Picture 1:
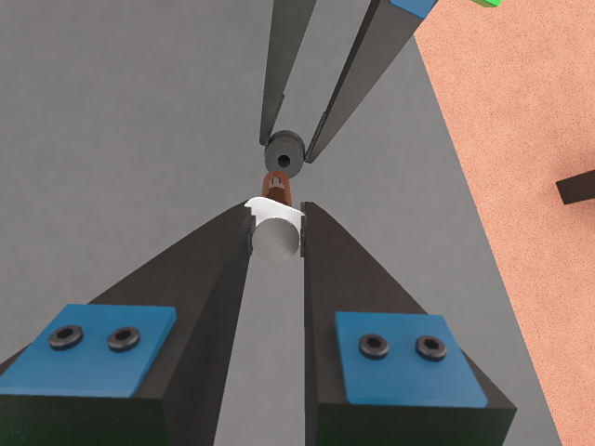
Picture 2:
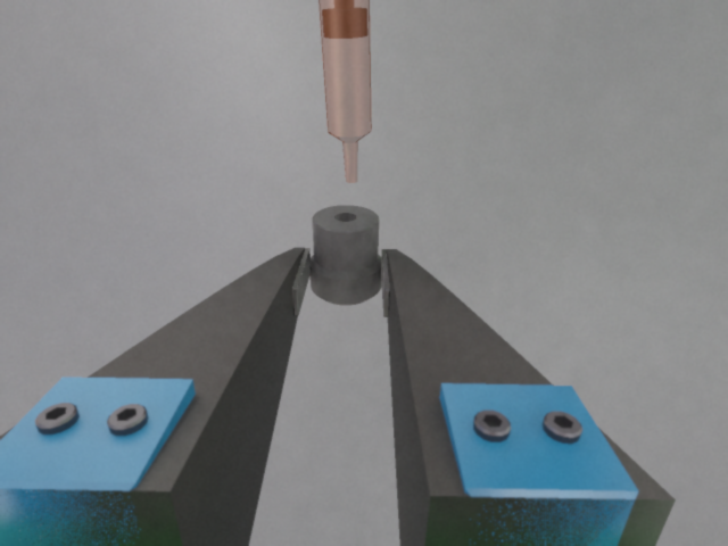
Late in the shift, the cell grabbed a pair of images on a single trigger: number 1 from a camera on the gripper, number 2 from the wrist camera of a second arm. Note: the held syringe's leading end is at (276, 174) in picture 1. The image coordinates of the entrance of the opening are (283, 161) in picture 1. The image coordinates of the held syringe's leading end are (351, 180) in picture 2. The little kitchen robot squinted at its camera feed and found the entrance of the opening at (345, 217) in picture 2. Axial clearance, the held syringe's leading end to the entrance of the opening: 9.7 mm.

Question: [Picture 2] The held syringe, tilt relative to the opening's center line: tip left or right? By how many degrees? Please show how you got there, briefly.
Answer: Tip at (351, 180)
30 mm back along its center line: (347, 75)
If it were straight, that would be at (351, 74)
The difference has a component of 4.6 px left
At about 3.7 px/mm, that's 4.6 / 3.7 = 1.2 mm
Its back end leans asin(1.2 / 30) = 2° that way, so its tip points right
=> 2 degrees right
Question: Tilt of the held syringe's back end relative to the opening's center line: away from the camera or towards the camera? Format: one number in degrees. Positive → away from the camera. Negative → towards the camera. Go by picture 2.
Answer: -3
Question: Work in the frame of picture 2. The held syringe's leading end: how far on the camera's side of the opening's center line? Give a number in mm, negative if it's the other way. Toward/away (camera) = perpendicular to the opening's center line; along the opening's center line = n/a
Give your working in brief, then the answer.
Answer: Picture 2: tip at (351, 180), opening at (345, 217)
Picture 1: tip at (276, 174), opening at (283, 161)
Let g be the gap along the axis, d the offset away from picture 2's camera, and s the offset to the right in picture 2
s ≈ 1.9 mm
In picture 2 it looks 11.0 mm out along the axis: 0.92 g + 0.39 d = 11.0
In picture 1 it looks 7.3 mm out along the axis: 0.27 g + 0.95 d - 0.17 s = 7.3
Solving: g = 9.7 mm, d = 5.3 mm
=> -5.3
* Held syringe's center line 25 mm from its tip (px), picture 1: (276, 189)
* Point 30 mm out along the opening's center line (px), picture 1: (281, 179)
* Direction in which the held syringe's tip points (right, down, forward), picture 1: [-0.05, -0.39, 0.92]
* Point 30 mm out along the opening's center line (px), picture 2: (345, 115)
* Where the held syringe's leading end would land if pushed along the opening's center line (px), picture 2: (351, 210)
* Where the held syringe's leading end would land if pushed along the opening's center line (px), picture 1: (277, 169)
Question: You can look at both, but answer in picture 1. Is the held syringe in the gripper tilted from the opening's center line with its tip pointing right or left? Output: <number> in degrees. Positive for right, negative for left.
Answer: -3
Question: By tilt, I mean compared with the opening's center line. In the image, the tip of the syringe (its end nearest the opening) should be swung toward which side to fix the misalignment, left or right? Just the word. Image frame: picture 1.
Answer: right
